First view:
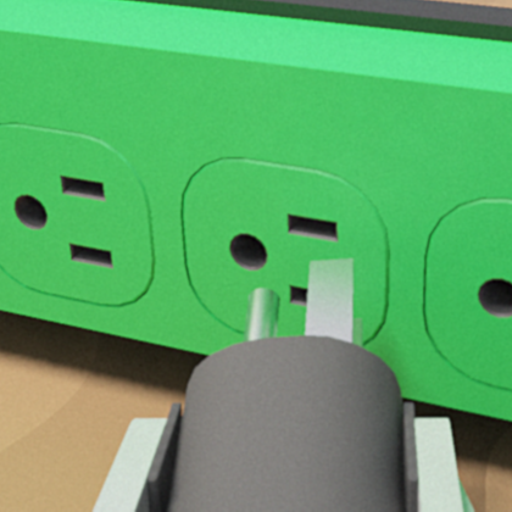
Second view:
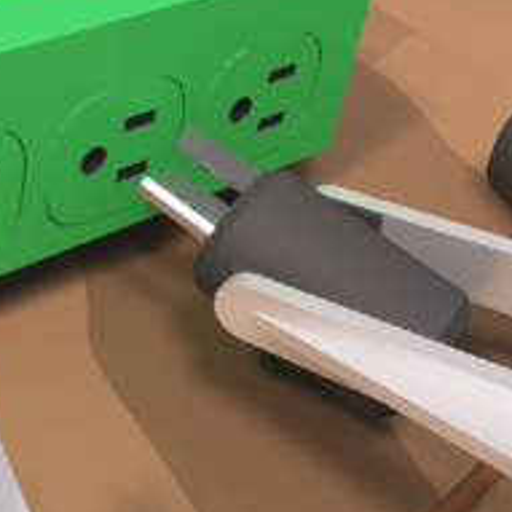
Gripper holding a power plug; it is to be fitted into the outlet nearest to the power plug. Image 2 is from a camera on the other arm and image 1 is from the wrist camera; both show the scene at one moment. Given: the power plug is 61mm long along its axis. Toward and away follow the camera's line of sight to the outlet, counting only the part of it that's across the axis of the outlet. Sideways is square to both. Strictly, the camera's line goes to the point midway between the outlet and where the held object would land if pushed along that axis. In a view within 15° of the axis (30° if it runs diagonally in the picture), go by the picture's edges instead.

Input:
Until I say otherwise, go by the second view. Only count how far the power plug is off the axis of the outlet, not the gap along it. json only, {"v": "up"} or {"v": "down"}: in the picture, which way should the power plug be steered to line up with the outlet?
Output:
{"v": "down"}
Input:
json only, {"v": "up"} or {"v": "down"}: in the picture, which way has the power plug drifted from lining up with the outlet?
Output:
{"v": "up"}
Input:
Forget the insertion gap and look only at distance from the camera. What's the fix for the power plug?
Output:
Move it toward the camera.
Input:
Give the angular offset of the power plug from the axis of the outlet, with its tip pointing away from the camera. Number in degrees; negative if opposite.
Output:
-24
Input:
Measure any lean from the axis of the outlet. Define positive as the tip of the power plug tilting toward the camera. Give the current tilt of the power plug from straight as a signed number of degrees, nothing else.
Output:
24
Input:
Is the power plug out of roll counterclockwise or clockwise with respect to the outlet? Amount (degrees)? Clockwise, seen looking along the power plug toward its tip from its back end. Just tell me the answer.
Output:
Counterclockwise, 3°
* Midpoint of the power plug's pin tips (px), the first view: (303, 294)
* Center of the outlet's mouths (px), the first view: (282, 258)
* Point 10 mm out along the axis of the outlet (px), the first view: (255, 289)
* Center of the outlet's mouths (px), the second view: (116, 153)
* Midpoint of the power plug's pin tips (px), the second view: (158, 167)
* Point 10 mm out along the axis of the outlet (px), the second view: (148, 178)
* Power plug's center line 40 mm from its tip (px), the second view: (329, 291)
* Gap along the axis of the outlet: 6.3 mm
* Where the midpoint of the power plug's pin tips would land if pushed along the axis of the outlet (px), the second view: (138, 151)
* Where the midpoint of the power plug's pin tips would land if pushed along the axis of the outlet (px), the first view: (318, 273)
